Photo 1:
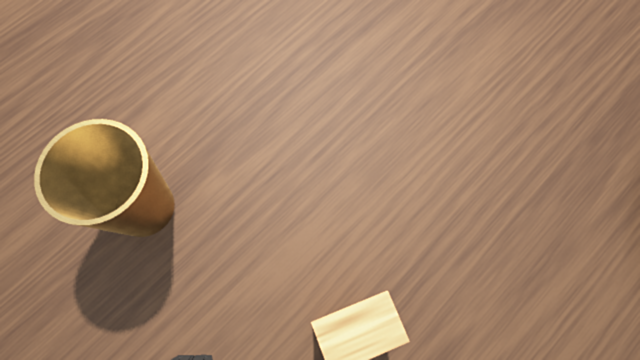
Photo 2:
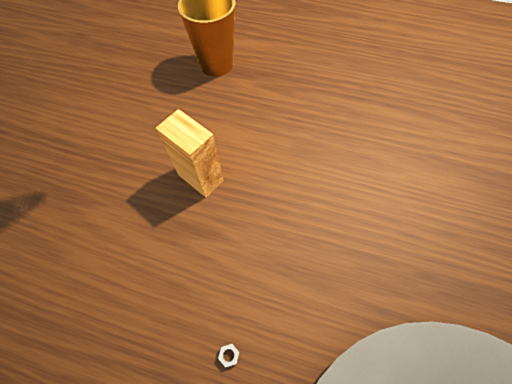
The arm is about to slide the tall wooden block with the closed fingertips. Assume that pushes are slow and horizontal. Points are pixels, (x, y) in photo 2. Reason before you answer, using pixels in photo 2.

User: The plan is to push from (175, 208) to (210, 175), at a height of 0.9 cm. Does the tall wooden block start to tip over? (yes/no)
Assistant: Center of mass: (193, 157)
The push is 0.9 cm up, and the edge of the base is 1.6 cm past the center of mass.
Tipping takes table friction over about 1.8, and most tables have less.
Answer: no
